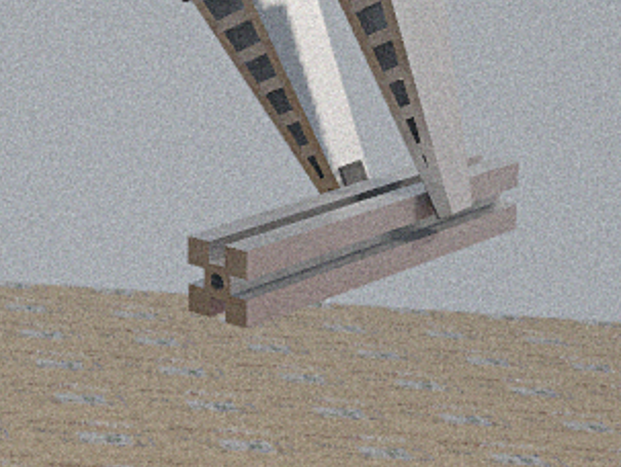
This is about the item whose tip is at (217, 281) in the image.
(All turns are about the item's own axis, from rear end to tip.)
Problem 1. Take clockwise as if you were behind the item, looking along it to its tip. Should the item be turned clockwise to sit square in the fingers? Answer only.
Yes

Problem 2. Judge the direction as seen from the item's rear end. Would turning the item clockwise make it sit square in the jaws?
Yes
